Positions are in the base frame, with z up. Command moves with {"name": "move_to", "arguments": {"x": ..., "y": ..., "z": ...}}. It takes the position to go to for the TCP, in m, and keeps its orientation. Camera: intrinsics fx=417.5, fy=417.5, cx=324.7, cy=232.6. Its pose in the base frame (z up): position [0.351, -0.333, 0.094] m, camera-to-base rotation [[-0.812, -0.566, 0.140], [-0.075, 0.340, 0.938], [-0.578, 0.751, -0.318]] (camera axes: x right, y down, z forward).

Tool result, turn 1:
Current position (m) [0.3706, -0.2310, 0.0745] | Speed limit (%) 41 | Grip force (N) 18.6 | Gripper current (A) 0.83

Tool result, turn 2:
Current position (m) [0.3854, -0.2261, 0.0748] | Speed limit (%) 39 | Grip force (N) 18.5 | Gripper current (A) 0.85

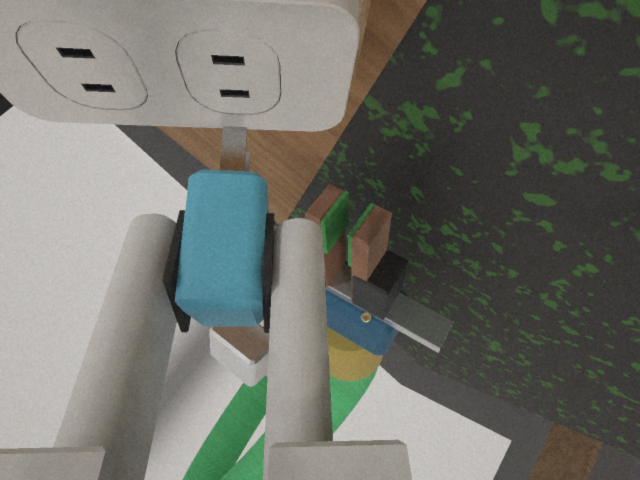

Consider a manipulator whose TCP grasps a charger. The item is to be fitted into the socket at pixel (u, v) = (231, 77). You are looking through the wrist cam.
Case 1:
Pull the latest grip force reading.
18.5 N
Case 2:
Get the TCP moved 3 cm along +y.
{"name": "move_to", "arguments": {"x": 0.3854, "y": -0.1961, "z": 0.0748}}
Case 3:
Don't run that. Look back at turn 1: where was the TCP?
[0.3706, -0.2310, 0.0745]
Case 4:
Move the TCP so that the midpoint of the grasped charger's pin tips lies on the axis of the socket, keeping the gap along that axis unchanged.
{"name": "move_to", "arguments": {"x": 0.3858, "y": -0.2402, "z": 0.0751}}
